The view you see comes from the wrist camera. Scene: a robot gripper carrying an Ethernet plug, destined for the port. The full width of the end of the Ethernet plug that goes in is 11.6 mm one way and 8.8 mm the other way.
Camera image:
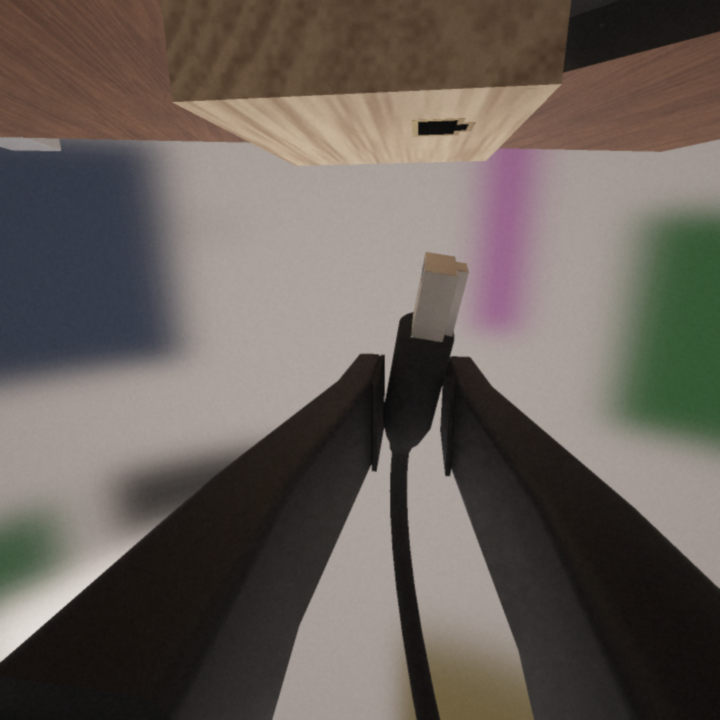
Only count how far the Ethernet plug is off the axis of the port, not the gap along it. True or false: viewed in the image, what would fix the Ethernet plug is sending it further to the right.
False
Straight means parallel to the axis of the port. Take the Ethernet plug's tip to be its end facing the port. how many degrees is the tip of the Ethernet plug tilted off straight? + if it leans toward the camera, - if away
+15°
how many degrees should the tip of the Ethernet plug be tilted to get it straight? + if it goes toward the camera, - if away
-15°
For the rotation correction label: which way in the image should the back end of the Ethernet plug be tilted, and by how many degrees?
Right, 9°
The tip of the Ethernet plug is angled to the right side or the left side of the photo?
It is angled to the right side.
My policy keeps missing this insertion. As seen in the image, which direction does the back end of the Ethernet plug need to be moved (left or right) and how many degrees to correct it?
Right, 9 degrees
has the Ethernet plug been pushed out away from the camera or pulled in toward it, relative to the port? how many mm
pulled in toward the camera, 3.8 mm
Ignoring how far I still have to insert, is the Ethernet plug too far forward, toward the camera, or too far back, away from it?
It's too far forward.
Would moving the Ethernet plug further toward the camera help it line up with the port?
No
